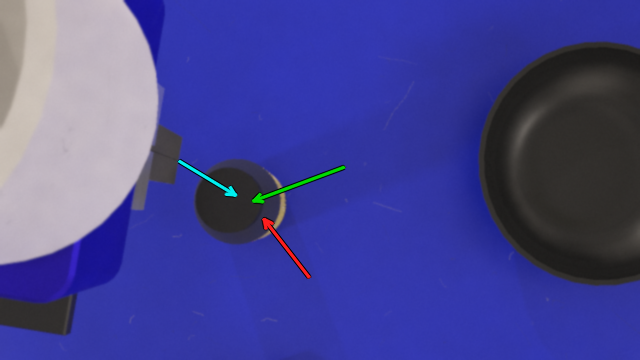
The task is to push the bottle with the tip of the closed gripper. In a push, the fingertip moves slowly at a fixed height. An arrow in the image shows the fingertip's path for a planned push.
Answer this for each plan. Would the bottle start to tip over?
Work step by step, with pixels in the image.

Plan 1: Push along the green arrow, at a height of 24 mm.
Center of mass: (242, 202)
Path: (343, 167) to (253, 200)
The push is 24 mm up, and the edge of the base is 20 mm past the center of mass.
Tipping takes table friction over about 0.8, and most tables have less.
Answer: No.
